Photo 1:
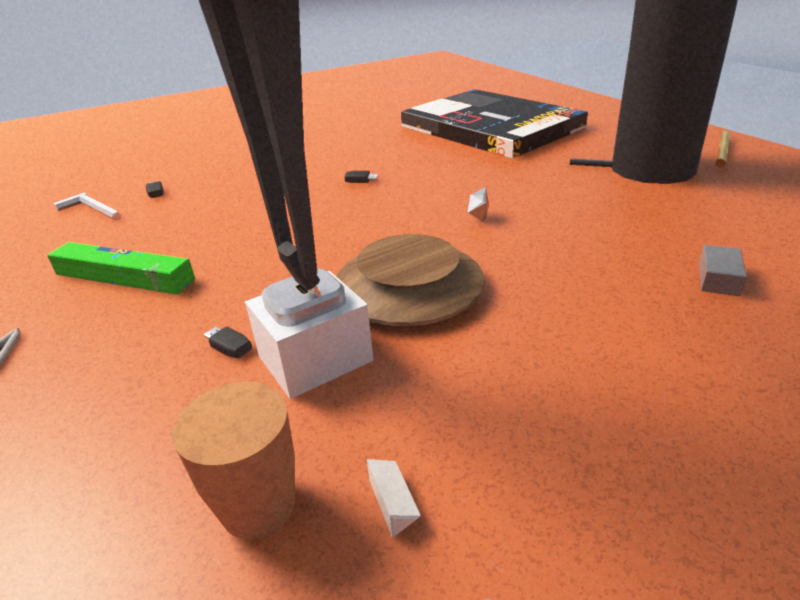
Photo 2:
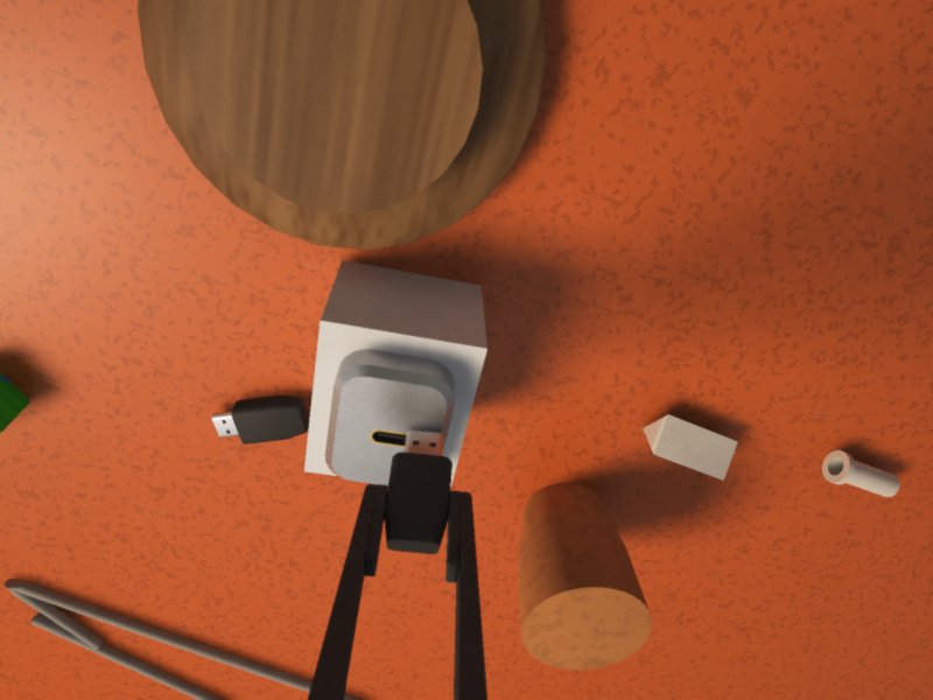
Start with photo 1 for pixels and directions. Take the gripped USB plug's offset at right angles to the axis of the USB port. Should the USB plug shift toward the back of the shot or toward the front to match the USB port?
Toward the back

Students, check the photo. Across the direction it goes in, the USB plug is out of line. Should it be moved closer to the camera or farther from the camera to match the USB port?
Farther

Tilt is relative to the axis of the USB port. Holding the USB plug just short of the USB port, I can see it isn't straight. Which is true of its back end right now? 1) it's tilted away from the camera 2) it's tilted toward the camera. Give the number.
2

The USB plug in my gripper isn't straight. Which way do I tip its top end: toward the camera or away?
Away from the camera.

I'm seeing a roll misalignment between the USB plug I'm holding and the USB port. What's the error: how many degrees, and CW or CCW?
6° CCW

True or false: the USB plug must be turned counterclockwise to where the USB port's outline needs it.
False

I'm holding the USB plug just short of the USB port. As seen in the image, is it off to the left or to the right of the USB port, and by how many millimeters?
To the right, 5.4 mm

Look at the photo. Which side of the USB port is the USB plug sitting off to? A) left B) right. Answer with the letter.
B

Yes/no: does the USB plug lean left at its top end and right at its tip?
yes

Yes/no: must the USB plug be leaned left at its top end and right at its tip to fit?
no

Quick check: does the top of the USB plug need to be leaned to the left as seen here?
No.
